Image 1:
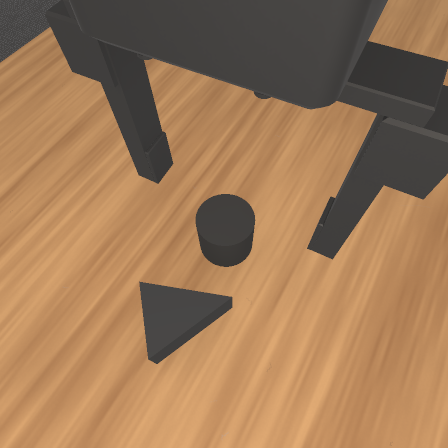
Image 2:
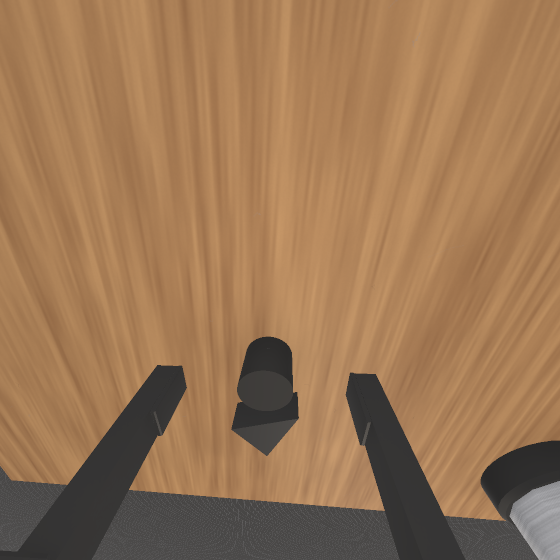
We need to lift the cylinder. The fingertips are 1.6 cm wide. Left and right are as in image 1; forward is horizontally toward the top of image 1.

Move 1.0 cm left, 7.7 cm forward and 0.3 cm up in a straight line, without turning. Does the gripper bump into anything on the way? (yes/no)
no
